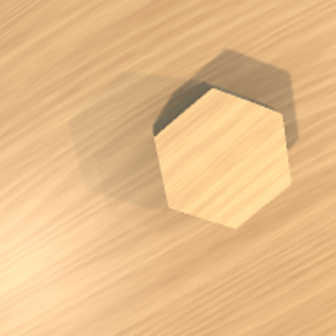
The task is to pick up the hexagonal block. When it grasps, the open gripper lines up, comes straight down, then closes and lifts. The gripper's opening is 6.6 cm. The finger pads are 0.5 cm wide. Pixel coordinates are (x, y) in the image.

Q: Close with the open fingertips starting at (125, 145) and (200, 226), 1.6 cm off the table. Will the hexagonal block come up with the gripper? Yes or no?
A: No
